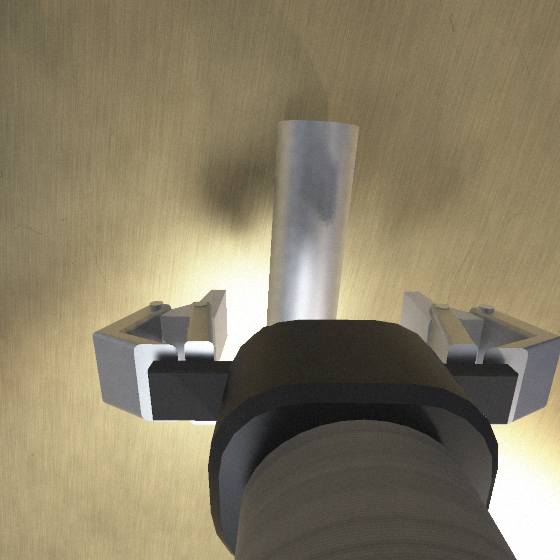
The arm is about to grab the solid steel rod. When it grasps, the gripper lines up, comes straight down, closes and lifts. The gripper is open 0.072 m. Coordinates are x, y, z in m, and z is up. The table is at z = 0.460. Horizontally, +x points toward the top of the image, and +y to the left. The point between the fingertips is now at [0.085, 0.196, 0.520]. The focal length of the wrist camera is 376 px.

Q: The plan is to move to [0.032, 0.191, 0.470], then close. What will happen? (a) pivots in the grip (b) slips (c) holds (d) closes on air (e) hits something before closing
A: a

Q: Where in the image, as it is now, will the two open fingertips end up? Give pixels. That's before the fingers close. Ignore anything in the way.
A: [250, 364] and [374, 366]

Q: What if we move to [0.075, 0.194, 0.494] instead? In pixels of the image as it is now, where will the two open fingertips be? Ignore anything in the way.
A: [238, 312] and [386, 314]
